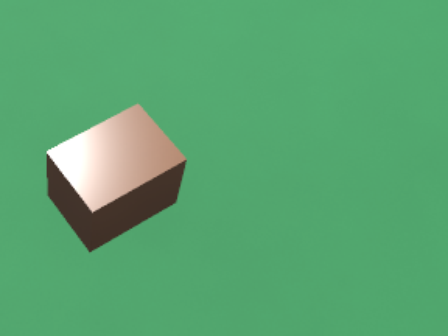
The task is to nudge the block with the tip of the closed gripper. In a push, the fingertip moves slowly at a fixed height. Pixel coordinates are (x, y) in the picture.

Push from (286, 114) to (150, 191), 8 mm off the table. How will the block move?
It slides, and turns clockwise by about 25° (seen from above).
